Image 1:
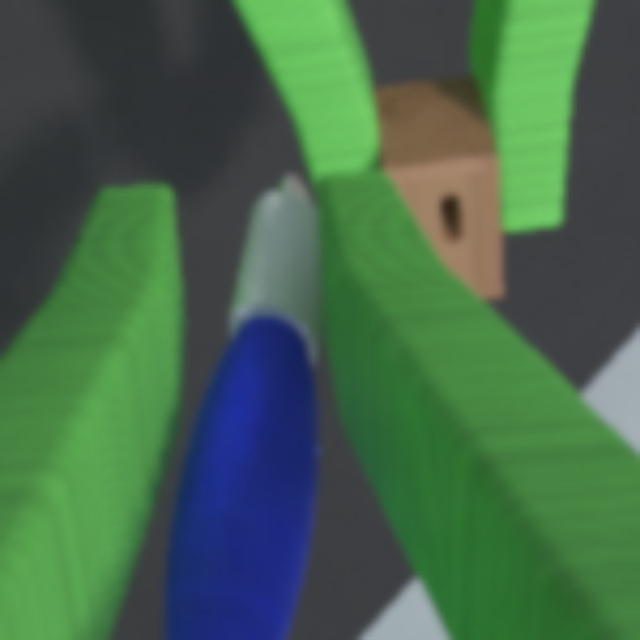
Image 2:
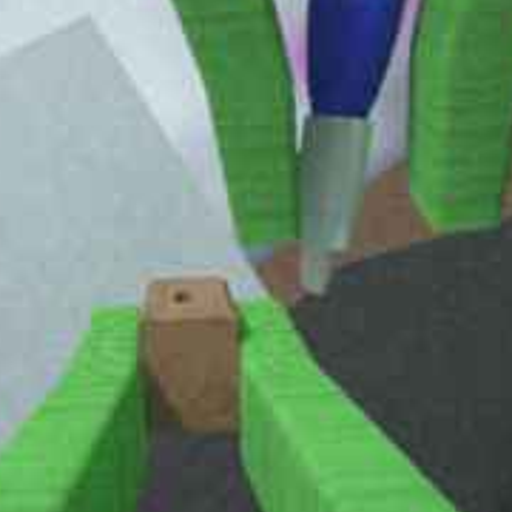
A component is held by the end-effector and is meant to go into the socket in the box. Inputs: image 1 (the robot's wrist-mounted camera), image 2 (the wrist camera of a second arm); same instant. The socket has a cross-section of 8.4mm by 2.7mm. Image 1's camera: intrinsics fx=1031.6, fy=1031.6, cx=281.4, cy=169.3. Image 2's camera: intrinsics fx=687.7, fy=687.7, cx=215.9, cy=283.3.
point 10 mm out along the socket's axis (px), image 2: (180, 231)
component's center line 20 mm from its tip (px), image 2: (334, 142)
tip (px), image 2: (312, 290)
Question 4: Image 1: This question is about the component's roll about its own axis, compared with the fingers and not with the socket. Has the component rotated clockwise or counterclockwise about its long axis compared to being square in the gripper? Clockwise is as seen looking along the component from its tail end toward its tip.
counterclockwise
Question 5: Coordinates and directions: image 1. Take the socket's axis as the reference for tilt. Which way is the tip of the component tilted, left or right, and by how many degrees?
Right, 9 degrees
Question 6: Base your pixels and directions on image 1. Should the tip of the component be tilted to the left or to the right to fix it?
The tip should be tilted to the left.
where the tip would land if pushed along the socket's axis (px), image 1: (298, 175)
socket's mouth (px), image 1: (451, 218)
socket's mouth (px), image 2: (183, 296)
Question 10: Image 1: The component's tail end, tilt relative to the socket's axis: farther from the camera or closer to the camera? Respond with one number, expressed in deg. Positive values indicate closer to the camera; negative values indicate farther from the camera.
-1
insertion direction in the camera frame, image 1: [-0.02, -0.64, 0.76]
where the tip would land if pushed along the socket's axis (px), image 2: (312, 307)
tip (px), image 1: (299, 188)
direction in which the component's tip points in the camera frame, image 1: [0.13, -0.67, 0.74]
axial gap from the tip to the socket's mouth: 2 mm
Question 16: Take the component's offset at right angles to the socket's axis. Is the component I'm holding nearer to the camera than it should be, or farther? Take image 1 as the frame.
It's nearer than it should be.
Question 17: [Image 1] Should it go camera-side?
No.
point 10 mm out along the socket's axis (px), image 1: (464, 276)
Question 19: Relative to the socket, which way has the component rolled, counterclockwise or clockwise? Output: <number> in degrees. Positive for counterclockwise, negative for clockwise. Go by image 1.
16
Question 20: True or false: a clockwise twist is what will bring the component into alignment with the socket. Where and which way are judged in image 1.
True
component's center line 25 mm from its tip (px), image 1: (270, 357)
